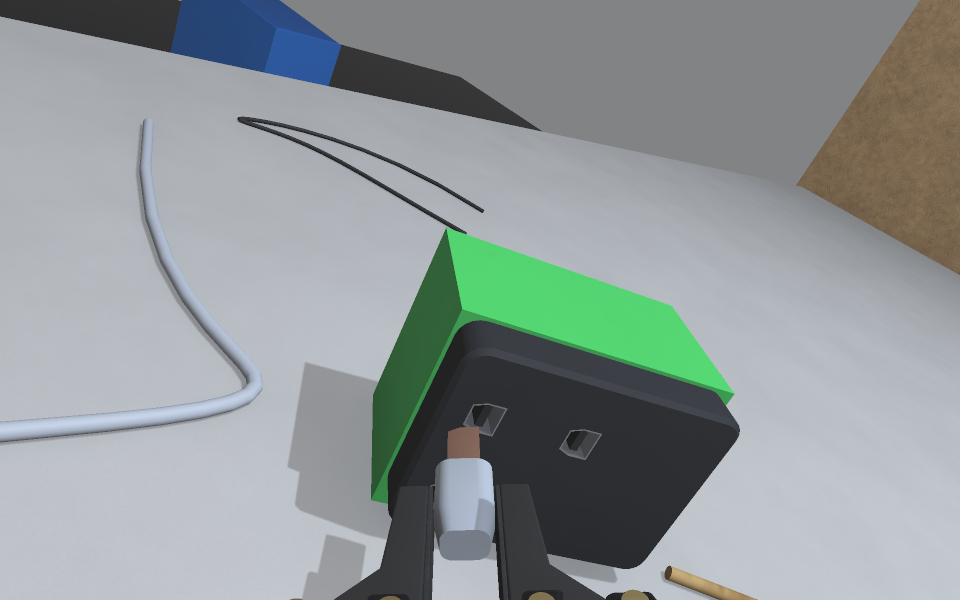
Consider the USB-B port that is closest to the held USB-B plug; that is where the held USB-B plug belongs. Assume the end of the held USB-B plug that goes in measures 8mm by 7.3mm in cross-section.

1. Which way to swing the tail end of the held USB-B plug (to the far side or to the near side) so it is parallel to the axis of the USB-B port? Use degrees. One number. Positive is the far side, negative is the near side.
3
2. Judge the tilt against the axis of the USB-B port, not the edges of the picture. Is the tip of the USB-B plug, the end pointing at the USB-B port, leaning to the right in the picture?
Yes
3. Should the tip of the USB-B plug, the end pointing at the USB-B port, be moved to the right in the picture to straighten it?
No
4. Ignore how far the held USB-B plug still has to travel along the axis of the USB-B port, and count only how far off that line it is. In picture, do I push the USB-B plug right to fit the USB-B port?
Yes
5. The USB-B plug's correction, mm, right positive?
5.8 mm
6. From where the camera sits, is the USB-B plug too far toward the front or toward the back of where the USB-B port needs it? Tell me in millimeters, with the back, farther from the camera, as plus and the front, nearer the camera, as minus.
+1.0 mm
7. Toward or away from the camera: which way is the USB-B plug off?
Away from the camera
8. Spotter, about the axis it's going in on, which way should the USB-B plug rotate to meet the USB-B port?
Clockwise
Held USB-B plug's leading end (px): (463, 439)
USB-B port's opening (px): (483, 418)
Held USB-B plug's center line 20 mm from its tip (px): (464, 501)
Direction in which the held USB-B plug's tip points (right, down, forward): [-0.03, -0.47, 0.88]
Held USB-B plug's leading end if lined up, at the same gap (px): (486, 432)
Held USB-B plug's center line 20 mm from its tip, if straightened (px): (473, 503)
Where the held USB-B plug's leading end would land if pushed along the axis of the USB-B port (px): (461, 425)
